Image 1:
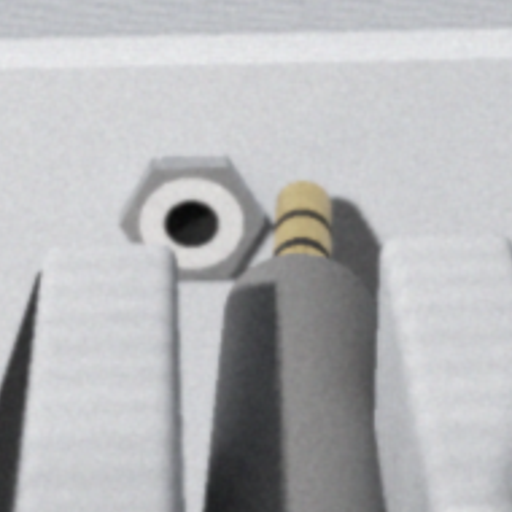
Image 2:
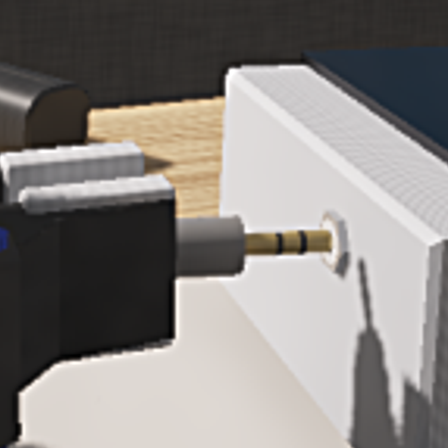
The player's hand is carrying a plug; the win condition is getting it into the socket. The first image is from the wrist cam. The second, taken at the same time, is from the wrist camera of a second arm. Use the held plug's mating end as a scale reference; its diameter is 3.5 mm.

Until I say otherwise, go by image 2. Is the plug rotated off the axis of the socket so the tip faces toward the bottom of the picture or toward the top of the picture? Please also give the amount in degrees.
2.2 deg down

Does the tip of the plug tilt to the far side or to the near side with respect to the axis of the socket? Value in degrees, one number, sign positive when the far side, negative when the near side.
-3.7

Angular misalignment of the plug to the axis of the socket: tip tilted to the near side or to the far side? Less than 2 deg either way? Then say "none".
near side

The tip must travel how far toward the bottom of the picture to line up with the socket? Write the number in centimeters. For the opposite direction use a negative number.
0.01

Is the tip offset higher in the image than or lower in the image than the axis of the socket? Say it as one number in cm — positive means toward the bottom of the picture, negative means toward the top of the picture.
-0.01

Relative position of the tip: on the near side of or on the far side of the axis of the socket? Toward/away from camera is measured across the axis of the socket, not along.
near side
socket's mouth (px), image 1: [191, 223]
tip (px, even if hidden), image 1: [303, 201]
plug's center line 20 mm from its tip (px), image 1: [297, 379]
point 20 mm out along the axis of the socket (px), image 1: [192, 402]
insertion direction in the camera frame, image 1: [-0.02, -0.46, 0.89]
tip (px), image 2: [330, 240]
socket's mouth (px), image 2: [329, 241]
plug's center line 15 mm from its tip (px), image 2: [232, 245]
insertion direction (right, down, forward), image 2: [0.93, 0.00, 0.38]
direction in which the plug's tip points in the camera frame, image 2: [0.95, 0.02, 0.31]
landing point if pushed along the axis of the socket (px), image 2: [347, 239]
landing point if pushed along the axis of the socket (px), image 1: [301, 180]
